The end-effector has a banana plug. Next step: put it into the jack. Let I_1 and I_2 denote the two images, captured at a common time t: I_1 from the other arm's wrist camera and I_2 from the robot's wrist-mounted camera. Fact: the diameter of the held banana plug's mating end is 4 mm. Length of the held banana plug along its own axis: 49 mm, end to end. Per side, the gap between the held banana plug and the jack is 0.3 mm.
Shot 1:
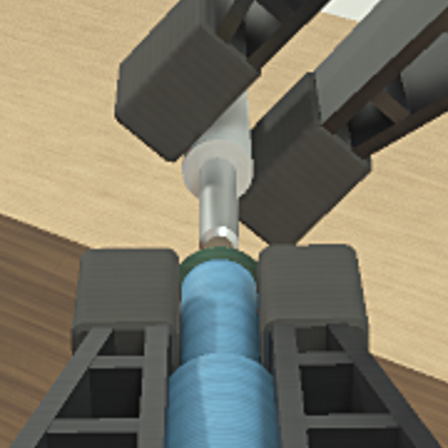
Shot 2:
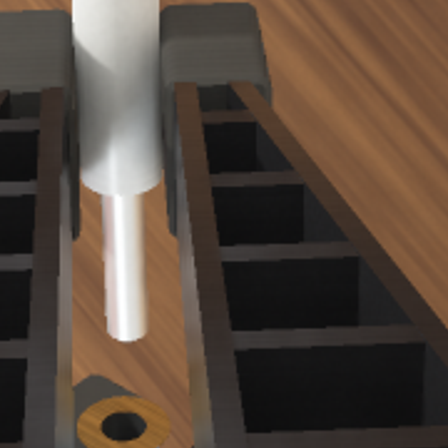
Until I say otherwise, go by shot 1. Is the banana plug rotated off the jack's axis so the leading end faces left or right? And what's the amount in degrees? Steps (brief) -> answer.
Leading end at (219, 248)
30 mm back along its center line: (216, 128)
If it were straight, that would be at (216, 128)
The difference has a component of 0.0 px left
At about 8.87 px/mm, that's 0.0 / 8.87 = 0.0 mm
Its tail end leans asin(0.0 / 30) = 0° that way
Answer: 0 deg

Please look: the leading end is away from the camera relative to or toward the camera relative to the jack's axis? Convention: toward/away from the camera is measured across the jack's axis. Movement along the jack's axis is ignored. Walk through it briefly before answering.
Shot 1: leading end at (219, 248), jack at (219, 291)
Shot 2: leading end at (127, 332), jack at (123, 426)
Let g be the gap along the axis, d the offset away from shot 1's camera, and s the offset to the right in shot 1
s ≈ 0.1 mm
In shot 1 it looks 4.2 mm out along the axis: 0.47 g - 0.88 d = 4.2
In shot 2 it looks 8.8 mm out along the axis: 0.77 g + 0.47 d - 0.44 s = 8.8
Solving: g = 10.9 mm, d = 1.0 mm
Answer: Away

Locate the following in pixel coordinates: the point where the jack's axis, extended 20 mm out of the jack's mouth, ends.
(217, 198)

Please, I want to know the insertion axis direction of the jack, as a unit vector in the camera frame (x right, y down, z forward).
[-0.01, 0.47, -0.88]

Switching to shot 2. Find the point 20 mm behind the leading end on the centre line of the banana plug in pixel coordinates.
(121, 154)

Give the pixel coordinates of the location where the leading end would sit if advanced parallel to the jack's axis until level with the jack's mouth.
(131, 421)

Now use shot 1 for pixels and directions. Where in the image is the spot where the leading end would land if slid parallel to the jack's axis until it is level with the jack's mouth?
(220, 301)
